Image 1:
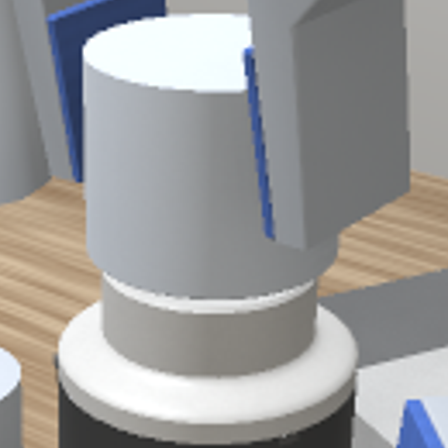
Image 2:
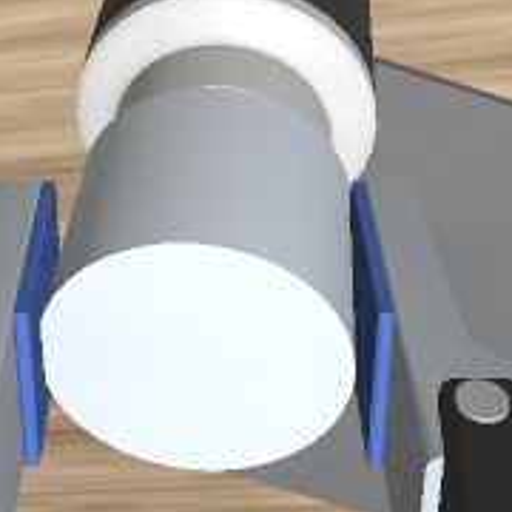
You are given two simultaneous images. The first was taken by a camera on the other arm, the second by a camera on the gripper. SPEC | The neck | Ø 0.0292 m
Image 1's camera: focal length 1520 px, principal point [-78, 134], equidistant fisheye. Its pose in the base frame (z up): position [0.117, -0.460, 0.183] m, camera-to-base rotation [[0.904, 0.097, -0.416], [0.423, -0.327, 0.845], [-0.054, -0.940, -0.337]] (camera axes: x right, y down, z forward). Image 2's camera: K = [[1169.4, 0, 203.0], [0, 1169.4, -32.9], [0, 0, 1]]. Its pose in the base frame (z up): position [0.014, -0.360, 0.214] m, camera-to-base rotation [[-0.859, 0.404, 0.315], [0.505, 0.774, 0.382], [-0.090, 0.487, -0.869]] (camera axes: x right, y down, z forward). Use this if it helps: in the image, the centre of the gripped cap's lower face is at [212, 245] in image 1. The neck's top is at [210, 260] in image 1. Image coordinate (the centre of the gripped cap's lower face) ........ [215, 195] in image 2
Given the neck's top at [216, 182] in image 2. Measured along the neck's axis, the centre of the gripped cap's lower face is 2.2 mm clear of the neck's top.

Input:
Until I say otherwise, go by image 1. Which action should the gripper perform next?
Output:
It's lined up and straight, so push it straight on.
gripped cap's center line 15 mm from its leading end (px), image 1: [214, 139]
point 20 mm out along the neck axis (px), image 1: [212, 119]
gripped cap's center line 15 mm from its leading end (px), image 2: [204, 281]
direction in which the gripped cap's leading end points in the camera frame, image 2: [0.09, -0.49, 0.87]
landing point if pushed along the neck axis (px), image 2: [216, 184]
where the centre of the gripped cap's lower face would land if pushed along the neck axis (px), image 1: [212, 260]
